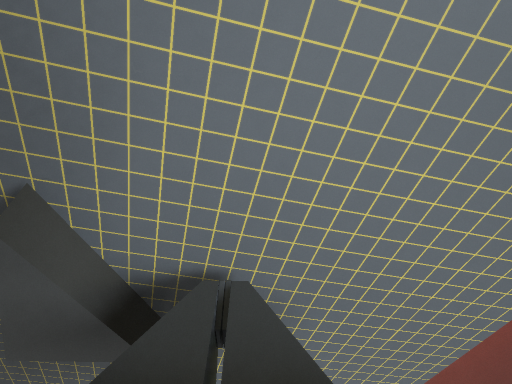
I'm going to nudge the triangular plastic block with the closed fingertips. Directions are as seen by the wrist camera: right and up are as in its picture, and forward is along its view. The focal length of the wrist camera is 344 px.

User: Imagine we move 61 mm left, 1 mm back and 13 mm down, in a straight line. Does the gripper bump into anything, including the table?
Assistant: Yes
